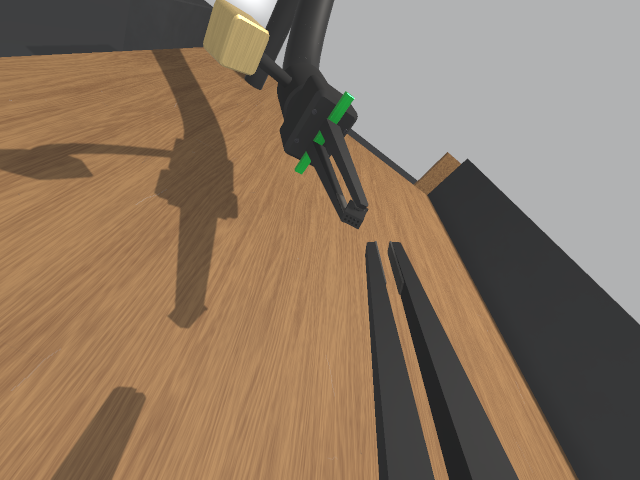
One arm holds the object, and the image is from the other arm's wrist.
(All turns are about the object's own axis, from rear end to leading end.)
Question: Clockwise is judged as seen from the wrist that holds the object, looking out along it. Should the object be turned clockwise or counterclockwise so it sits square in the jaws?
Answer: counterclockwise
